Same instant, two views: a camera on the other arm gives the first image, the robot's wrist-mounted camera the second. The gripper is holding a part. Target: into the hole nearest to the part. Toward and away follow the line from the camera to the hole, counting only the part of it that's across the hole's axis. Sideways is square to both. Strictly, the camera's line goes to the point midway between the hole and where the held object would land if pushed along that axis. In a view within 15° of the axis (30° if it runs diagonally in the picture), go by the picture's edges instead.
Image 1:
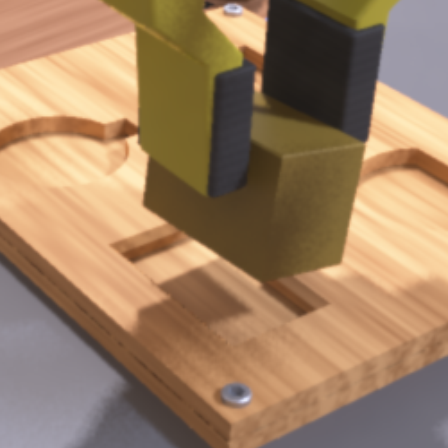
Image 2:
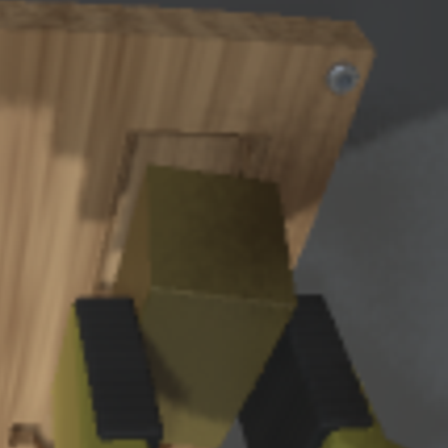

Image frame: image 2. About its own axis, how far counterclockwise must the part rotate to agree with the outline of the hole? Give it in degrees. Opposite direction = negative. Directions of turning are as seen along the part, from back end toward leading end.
0

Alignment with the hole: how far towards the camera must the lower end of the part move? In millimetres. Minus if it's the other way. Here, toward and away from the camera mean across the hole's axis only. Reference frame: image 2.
-4.9

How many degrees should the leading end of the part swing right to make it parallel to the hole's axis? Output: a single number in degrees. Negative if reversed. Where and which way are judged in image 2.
-11

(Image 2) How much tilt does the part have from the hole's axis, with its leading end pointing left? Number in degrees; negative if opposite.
-11

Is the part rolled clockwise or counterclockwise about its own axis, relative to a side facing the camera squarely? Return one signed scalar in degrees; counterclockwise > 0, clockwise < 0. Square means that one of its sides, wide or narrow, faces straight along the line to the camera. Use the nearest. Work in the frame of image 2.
-16
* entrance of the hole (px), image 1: [216, 273]
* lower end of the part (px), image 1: [238, 235]
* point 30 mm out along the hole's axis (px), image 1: [223, 154]
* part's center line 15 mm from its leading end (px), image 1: [249, 170]
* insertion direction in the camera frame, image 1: [-0.01, 0.77, 0.63]
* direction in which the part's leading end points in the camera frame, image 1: [-0.11, 0.86, 0.50]
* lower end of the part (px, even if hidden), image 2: [184, 255]
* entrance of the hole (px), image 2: [175, 229]
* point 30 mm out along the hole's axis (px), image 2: [211, 349]
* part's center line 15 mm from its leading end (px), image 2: [187, 320]
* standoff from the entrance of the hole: 11.7 mm
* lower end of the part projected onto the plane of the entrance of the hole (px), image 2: [170, 211]
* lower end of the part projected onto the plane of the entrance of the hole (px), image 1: [235, 280]

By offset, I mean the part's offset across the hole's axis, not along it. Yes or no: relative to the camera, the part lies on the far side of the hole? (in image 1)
No

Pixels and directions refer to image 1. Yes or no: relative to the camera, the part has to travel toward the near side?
No
